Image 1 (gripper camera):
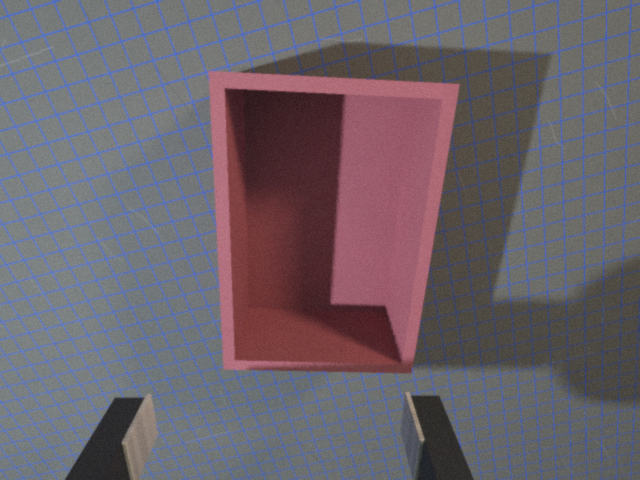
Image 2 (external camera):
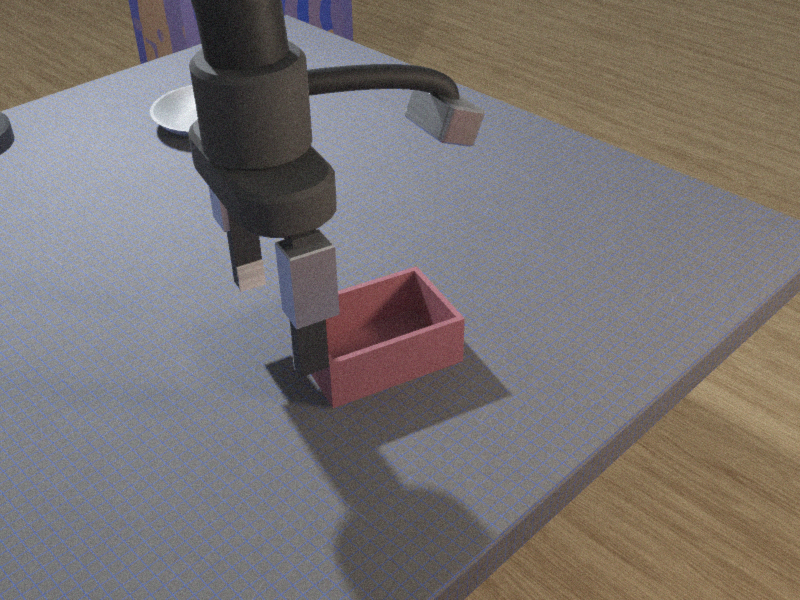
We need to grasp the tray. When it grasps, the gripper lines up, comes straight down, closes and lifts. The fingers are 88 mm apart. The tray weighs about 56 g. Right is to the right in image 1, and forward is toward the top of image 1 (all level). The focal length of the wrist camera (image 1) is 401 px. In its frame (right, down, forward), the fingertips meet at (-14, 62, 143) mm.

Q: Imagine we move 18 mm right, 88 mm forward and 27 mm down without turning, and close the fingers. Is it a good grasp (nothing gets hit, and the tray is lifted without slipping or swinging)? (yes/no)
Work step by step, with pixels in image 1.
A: Open fingertips: (198, 149) and (458, 151)
Their height above the table: 15 mm
Way in: clear.
The fingers overlap it by 22 mm from their tips.
Width at the pads: 66 mm
Once gripped, the pads press on it head-on.
Weight: about 56 g
Center of mass: (323, 221), 26 mm horizontally from the middle of where it's gripped
The pads can hold that.
Answer: yes

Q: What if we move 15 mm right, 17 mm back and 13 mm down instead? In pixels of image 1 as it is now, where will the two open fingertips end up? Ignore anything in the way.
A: (212, 420) and (430, 418)

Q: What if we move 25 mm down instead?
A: (176, 366) and (389, 365)

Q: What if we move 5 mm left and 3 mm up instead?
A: (138, 421) and (391, 419)

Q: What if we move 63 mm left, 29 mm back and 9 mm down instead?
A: (14, 455) and (237, 453)

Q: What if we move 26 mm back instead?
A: (165, 466) and (397, 463)

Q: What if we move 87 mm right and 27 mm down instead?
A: (386, 359) and (590, 358)

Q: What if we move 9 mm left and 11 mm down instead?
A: (142, 390) and (373, 389)

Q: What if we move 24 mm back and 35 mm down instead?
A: (190, 395) and (382, 394)
